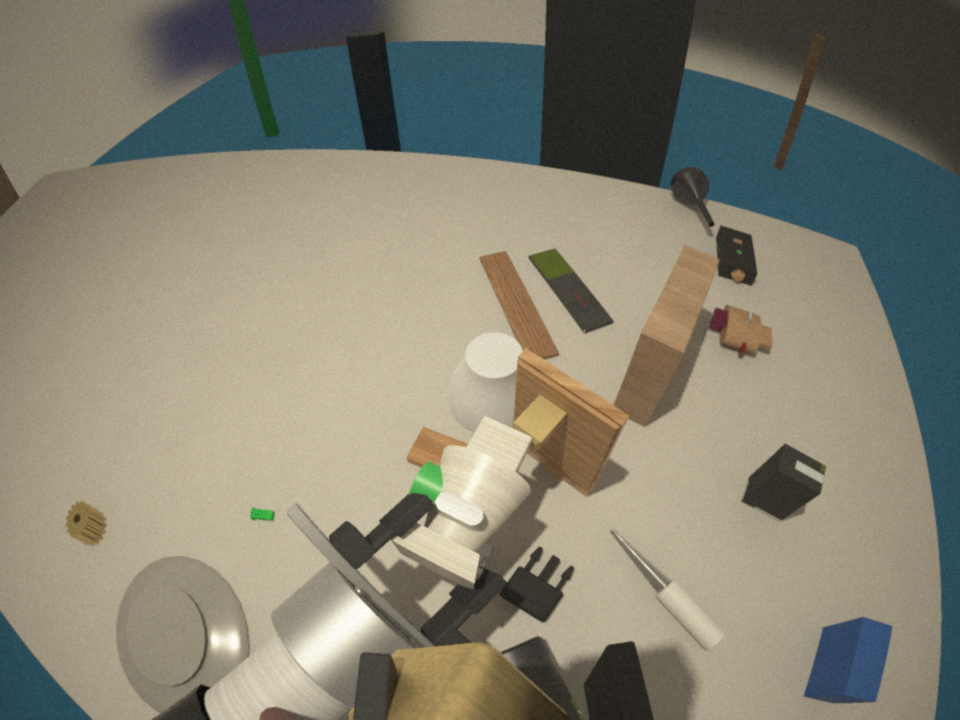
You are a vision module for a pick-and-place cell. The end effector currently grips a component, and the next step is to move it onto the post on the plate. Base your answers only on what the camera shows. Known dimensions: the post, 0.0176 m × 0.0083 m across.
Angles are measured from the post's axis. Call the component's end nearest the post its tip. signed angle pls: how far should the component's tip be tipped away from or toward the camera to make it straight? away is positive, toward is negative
-4°
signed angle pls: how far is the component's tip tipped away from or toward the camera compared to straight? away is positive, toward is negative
+4°
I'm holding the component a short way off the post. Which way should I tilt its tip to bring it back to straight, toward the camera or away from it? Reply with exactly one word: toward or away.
toward
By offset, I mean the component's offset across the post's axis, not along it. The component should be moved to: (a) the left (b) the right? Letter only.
b
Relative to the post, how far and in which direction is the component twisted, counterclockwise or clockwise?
It's twisted 4° clockwise.
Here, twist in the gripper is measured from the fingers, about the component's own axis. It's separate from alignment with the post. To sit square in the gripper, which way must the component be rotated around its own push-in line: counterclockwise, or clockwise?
It must be rotated clockwise, by 30 degrees.
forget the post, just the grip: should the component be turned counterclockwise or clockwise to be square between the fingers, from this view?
clockwise
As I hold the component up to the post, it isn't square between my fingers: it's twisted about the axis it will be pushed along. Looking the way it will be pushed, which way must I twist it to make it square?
Clockwise
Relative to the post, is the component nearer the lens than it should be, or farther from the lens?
Farther
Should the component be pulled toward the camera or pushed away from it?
pulled
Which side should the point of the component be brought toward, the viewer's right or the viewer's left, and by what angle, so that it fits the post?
The viewer's right, 14°
